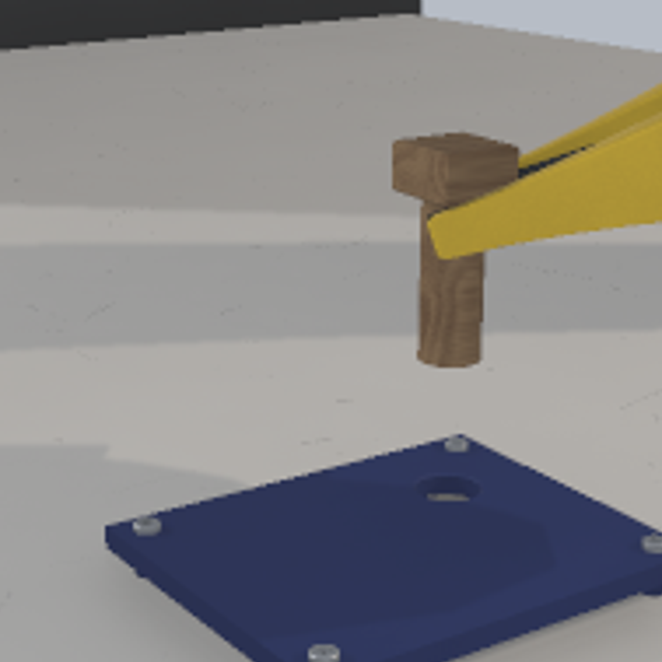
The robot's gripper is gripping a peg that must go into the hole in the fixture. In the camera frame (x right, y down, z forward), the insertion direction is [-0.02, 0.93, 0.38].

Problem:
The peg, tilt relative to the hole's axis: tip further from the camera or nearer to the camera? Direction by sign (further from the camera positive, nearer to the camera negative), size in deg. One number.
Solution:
0
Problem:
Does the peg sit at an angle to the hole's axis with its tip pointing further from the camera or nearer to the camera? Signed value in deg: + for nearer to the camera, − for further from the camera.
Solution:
0
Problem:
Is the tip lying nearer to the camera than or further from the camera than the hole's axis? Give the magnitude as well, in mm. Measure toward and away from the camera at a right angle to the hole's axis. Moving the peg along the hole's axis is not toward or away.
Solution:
Nearer, 0.1 mm
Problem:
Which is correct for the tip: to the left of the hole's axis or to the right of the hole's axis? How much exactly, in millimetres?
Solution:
Left, 0.4 mm
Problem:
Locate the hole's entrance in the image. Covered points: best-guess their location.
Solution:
(447, 486)
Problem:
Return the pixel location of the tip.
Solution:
(449, 357)
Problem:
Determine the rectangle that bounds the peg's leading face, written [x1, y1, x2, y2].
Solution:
[417, 347, 480, 368]
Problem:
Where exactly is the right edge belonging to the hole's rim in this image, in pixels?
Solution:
(481, 487)
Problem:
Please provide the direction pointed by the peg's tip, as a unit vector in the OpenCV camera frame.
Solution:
[-0.02, 0.93, 0.38]
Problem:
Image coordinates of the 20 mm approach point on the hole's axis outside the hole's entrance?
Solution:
(450, 388)
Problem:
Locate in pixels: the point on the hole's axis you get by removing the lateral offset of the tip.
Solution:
(451, 357)
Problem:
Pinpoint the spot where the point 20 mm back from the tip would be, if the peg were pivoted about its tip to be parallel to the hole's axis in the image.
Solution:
(452, 252)
